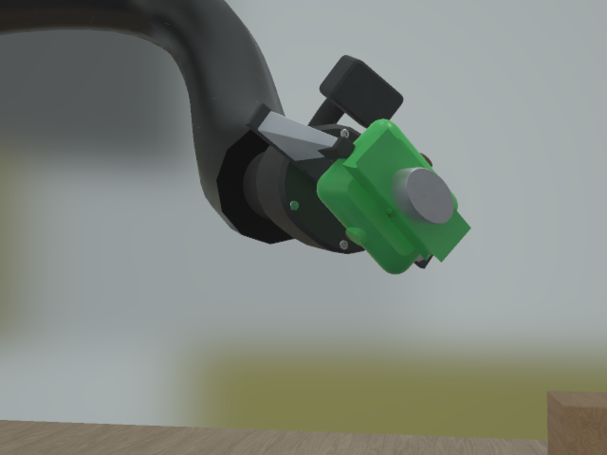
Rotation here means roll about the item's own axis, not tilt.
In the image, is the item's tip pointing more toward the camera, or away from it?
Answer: toward
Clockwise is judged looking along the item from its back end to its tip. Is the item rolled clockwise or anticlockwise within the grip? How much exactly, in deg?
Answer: anticlockwise, 10 deg
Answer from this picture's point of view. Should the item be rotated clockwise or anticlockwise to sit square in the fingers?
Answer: anticlockwise
